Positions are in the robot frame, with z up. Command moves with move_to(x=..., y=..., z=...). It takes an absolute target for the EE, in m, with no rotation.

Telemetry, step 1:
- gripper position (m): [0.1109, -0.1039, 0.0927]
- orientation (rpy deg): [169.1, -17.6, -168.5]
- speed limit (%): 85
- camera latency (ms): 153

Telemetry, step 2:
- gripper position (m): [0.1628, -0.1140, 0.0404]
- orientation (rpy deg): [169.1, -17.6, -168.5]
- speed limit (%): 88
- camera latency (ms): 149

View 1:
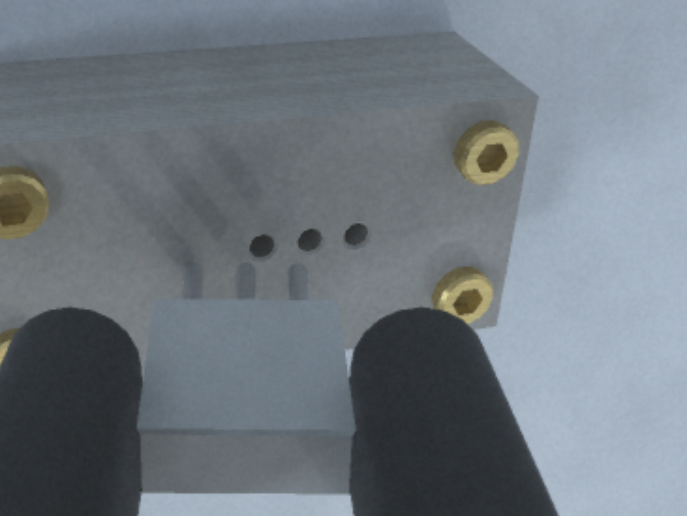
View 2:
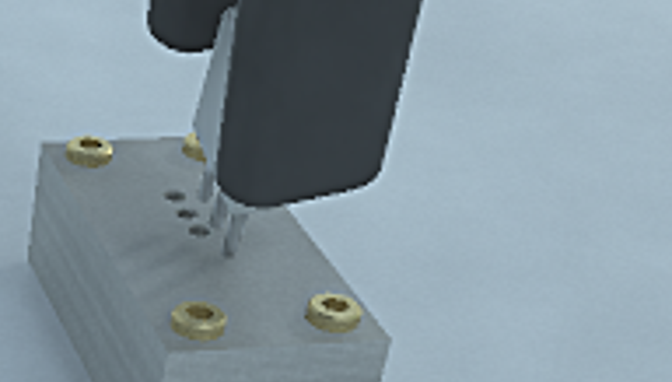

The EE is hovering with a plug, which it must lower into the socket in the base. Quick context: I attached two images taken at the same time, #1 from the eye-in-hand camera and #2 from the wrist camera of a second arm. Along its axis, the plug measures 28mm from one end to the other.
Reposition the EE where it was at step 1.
move_to(x=0.1109, y=-0.1039, z=0.0927)

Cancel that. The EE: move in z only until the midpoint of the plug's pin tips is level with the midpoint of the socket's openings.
move_to(x=0.1628, y=-0.1140, z=0.0384)

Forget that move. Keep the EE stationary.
move_to(x=0.1628, y=-0.1140, z=0.0404)
